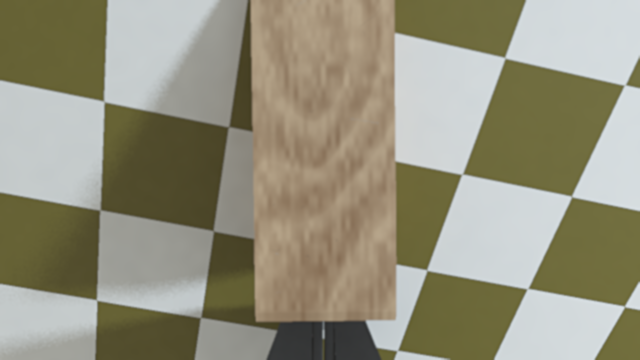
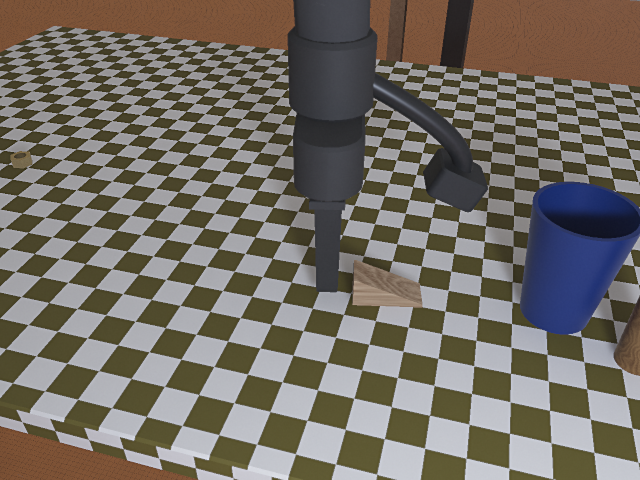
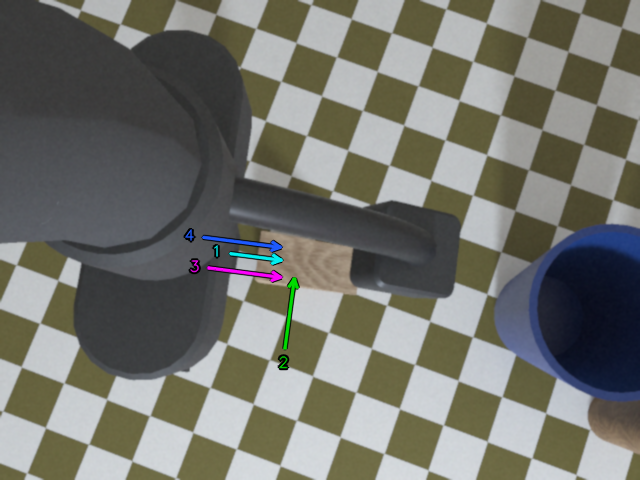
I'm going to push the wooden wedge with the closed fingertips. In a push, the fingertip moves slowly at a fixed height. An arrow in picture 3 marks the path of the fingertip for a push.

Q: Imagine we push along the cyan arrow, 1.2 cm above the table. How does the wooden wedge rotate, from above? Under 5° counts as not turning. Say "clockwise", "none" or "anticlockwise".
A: none
